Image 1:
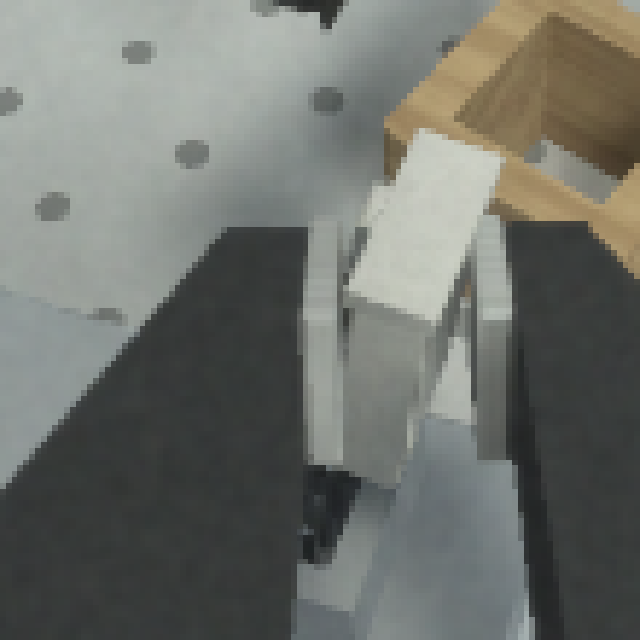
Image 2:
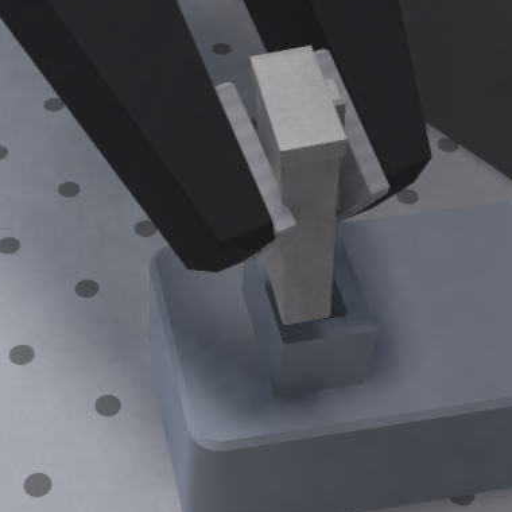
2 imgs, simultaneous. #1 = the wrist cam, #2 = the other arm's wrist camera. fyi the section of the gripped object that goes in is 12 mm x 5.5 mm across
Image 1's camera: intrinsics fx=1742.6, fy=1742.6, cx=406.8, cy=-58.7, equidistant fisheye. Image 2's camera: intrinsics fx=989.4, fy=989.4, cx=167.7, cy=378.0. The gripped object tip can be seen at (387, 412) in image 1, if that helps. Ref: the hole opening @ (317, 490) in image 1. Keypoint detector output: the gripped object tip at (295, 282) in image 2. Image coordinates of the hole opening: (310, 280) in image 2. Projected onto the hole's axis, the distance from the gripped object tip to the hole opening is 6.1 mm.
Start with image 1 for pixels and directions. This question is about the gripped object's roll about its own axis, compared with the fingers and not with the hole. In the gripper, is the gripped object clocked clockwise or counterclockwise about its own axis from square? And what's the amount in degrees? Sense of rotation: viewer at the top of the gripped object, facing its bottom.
20 degrees clockwise
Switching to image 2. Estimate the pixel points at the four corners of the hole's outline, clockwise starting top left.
(274, 246), (320, 240), (348, 315), (300, 322)
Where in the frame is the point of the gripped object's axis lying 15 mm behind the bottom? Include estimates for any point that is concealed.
(295, 187)
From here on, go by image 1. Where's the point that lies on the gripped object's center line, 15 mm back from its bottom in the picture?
(408, 314)
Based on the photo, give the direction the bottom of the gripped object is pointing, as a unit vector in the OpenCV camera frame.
[-0.10, 0.67, 0.73]
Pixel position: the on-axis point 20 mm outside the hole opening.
(303, 361)
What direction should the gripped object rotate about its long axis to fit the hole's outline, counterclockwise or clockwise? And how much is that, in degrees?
2 degrees counterclockwise
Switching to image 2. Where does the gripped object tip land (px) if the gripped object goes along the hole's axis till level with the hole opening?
(289, 316)
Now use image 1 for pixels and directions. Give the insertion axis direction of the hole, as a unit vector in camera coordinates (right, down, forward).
[0.01, 0.70, 0.72]
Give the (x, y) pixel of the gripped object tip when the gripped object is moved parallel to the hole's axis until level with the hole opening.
(388, 449)
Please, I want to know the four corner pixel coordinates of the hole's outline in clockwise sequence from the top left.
(308, 413), (379, 434), (328, 570), (253, 548)
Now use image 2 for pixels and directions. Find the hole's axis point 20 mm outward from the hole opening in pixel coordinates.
(334, 155)
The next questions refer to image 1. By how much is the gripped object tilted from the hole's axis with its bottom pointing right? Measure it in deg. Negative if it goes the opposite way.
-6
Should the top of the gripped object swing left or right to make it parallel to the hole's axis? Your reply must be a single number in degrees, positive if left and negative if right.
6
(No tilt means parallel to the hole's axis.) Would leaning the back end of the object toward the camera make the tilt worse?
Yes
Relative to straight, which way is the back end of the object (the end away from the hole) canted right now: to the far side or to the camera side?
Camera side
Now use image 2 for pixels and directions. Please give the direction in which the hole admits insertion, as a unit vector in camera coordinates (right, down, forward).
[-0.01, 0.59, 0.81]
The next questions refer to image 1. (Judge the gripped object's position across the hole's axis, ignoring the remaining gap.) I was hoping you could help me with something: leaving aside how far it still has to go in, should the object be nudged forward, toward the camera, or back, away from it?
forward
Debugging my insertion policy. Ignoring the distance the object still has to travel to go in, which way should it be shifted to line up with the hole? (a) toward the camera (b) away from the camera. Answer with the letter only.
a
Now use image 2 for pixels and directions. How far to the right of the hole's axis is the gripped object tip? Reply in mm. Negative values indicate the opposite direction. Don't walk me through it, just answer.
-1.8
